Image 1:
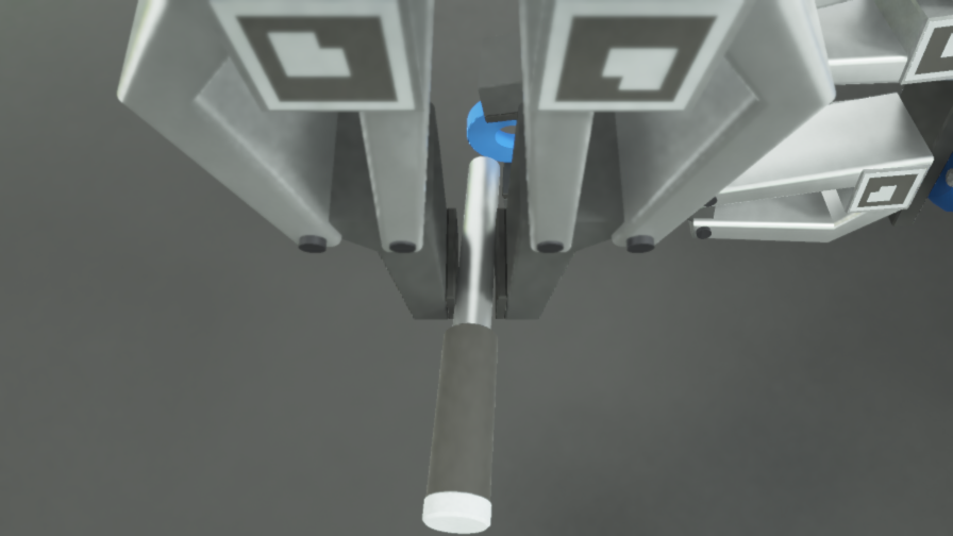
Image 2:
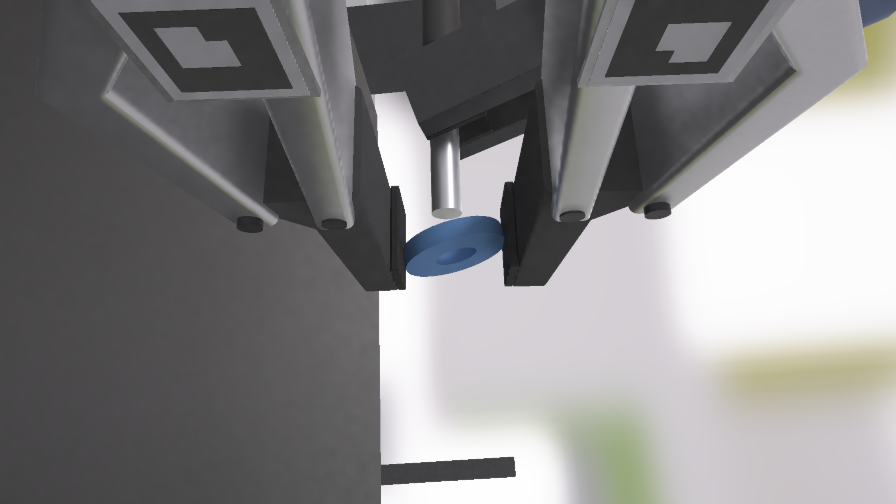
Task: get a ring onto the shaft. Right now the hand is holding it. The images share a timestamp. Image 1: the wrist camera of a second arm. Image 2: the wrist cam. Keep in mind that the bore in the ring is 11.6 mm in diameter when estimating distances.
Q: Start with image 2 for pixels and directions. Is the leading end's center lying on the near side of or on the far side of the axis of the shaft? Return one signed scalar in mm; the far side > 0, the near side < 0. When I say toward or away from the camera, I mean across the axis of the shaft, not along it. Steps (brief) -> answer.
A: Image 2: leading end at (451, 239), shaft at (446, 213)
Image 1: leading end at (514, 137), shaft at (484, 168)
Let g be the gap along the axis, d the offset away from image 2's camera, and s the offset to the right in image 2
s ≈ 1.0 mm
In image 2 it looks 7.1 mm out along the axis: 0.93 g + 0.37 d = 7.1
In image 1 it looks 8.2 mm across the axis (right is positive): -0.97 d - 0.25 s = 8.2
Solving: g = 11.1 mm, d = -8.7 mm
Answer: -8.7
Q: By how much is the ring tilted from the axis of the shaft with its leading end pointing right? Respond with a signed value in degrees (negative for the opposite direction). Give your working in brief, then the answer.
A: Leading end at (451, 239)
10 mm back along its center line: (461, 272)
If it were straight, that would be at (452, 273)
The difference has a component of 9.1 px right
At about 3.68 px/mm, that's 9.1 / 3.68 = 2.5 mm
Its back end leans asin(2.5 / 10) = 14° that way, so its leading end points left
Answer: -14
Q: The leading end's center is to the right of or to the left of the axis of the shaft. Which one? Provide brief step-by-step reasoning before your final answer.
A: Leading end at (451, 239), shaft at (446, 213)
Gap along the axis ≈ 11.2 mm
Pushed straight on, it lands at (449, 202)
Its miss has a component of 3.3 px right
Scale that way ≈ 3.44 px/mm
Offset = 3.3 / 3.44 = 1.0 mm
Answer: Right
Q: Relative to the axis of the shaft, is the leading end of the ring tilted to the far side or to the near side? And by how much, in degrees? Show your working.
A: If it were straight, the ring would be seen about 71° from end-on
It's seen about 70° from end-on
Its back end leans 71 - 70 = 1° to the near side, so its leading end points to the far side
Answer: 1° to the far side
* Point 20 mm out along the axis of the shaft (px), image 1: (487, 123)
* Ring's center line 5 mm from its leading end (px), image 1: (514, 123)
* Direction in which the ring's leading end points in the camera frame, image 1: [-0.03, 0.92, -0.39]
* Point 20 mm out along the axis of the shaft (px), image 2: (448, 278)
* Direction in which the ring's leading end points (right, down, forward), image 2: [-0.27, -0.91, 0.32]
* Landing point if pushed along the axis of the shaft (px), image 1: (513, 162)
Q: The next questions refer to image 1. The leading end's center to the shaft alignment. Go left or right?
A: Left
